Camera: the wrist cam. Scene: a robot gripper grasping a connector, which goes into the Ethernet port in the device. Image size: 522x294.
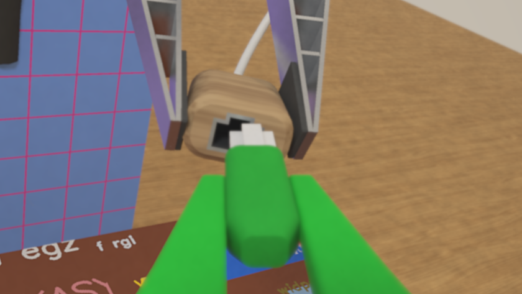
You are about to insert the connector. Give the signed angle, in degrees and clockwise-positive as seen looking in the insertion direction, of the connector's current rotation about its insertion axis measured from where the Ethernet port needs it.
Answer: -12.6°
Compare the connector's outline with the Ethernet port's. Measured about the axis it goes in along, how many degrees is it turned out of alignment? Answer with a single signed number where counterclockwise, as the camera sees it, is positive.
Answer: +12.6 degrees
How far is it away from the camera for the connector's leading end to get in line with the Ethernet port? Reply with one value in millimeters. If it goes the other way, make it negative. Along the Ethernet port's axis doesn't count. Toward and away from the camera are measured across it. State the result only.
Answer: -0.9
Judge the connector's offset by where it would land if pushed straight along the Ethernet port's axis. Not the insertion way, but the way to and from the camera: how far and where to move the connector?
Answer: 0.9 mm closer to the camera
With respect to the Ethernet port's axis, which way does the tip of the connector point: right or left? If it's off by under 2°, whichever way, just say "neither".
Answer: neither
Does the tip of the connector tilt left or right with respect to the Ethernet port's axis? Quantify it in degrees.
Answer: right, 1.5°
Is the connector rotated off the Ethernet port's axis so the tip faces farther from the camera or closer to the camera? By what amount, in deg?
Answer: closer, 2.1°
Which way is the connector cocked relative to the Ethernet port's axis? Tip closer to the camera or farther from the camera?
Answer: closer
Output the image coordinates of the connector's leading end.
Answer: (250, 142)
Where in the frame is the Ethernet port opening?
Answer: (235, 138)
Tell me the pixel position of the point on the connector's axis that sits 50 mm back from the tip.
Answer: (263, 241)
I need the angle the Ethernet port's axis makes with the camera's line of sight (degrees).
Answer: 19.9°
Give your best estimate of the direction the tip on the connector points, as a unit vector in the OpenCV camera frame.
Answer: [0.00, -0.38, 0.92]
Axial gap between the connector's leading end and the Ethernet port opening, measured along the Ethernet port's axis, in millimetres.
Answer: 2.4 mm
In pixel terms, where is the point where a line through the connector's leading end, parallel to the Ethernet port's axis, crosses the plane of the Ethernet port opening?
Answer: (250, 139)
